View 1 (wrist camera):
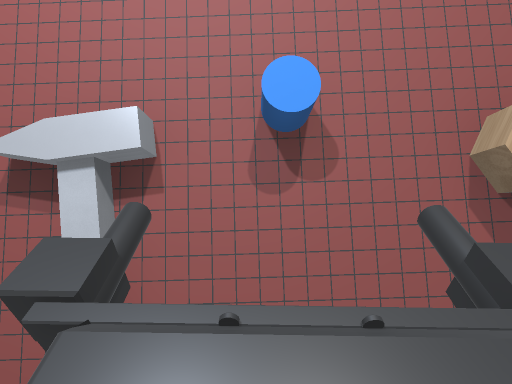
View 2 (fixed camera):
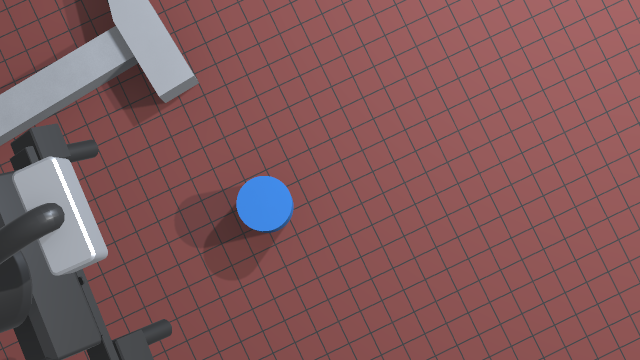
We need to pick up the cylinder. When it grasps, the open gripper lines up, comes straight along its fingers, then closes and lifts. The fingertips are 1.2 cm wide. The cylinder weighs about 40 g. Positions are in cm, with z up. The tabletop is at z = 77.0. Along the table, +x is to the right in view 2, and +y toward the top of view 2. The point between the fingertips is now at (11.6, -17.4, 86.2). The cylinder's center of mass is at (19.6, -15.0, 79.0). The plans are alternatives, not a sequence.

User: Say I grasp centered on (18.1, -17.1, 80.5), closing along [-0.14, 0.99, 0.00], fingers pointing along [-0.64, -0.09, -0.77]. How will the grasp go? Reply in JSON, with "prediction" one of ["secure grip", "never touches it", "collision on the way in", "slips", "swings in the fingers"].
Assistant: {"prediction": "slips"}

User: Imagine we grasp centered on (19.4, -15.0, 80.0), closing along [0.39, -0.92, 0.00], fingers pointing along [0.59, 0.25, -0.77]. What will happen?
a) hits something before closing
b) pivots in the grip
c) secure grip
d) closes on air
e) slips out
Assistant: c
